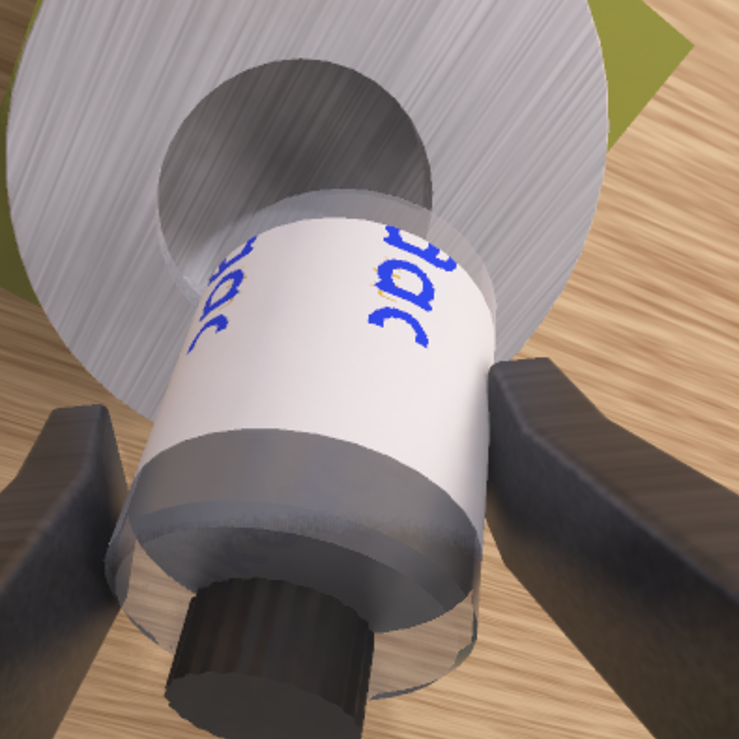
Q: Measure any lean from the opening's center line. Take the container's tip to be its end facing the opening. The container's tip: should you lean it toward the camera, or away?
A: away
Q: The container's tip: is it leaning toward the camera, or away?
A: toward
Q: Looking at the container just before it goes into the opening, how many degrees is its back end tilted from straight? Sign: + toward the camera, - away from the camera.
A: -13°
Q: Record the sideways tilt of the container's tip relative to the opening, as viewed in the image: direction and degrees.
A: Right, 17°
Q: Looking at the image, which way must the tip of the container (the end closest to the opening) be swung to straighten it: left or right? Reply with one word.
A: left
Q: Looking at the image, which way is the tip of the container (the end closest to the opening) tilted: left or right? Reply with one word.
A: right
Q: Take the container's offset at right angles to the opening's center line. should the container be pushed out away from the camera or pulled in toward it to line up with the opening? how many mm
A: pulled in toward the camera, 12 mm
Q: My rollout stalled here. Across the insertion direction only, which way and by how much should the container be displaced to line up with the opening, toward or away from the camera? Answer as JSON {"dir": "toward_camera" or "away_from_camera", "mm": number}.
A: {"dir": "toward_camera", "mm": 12}
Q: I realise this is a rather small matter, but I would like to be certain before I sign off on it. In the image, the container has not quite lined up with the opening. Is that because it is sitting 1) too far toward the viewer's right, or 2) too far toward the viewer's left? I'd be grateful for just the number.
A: 1
